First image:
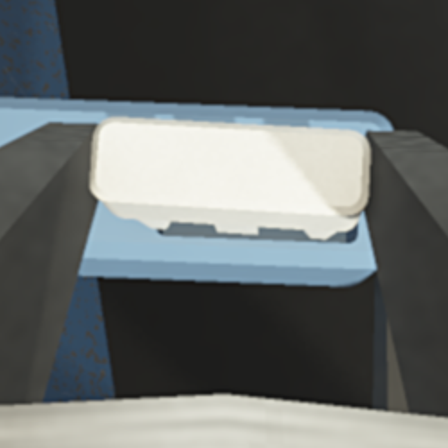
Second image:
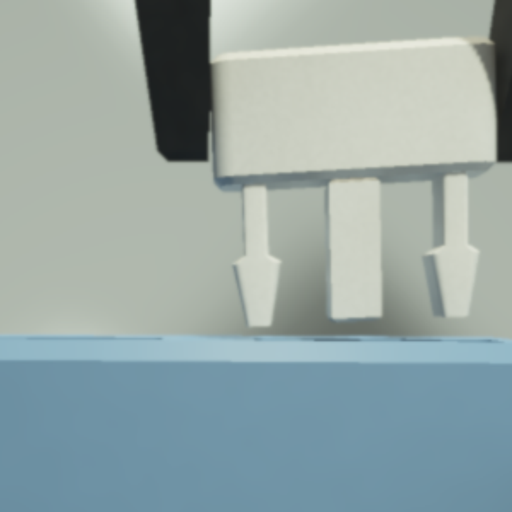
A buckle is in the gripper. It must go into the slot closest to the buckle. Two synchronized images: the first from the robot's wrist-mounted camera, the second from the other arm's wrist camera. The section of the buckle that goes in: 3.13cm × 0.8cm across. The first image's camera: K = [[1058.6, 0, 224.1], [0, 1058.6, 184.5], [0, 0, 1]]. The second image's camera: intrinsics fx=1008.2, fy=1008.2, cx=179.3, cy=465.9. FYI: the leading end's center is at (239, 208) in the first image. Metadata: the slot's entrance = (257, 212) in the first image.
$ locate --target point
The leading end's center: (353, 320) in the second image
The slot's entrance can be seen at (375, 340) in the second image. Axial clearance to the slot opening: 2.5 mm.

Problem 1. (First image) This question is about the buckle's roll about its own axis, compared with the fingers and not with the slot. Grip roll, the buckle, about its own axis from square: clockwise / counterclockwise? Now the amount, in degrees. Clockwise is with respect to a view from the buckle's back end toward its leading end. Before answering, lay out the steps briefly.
Across its leading end, its midline runs from (150, 202) to (329, 213)
Square in the fingers, that would run from (150, 206) to (329, 209)
So it's rolled about 2° clockwise
Answer: 2 deg clockwise
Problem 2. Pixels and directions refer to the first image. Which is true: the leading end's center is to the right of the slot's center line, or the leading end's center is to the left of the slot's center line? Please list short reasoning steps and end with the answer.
Leading end at (239, 208), slot at (257, 212)
Gap along the axis ≈ 2.5 mm
Pushed straight in, it lands at (239, 210)
Its miss has a component of 18.0 px left
Scale that way ≈ 6.29 px/mm
Offset = 18.0 / 6.29 = 2.9 mm
Answer: left
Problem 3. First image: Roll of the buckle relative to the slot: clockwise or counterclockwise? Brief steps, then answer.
Across its leading end, its midline runs from (150, 202) to (329, 213)
Matched to the slot, that would run from (150, 205) to (329, 211)
So it's rolled about 2° clockwise
Answer: clockwise
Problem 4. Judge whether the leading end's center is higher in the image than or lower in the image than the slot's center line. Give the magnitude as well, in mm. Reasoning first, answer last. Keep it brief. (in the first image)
Leading end at (239, 208), slot at (257, 212)
Gap along the axis ≈ 2.5 mm
Pushed straight in, it lands at (239, 210)
Its miss has a component of 1.7 px toward the top of the picture
Scale that way ≈ 6.21 px/mm
Offset = 1.7 / 6.21 = 0.3 mm
Answer: 0.3 mm higher
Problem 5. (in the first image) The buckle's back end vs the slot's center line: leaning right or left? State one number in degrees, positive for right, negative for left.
-3
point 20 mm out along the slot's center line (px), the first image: (261, 189)
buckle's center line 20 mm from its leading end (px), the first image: (233, 184)
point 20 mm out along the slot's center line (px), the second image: (380, 183)
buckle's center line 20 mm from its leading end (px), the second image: (350, 163)
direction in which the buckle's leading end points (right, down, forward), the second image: [0.05, 0.99, 0.16]
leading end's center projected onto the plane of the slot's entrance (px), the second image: (353, 339)
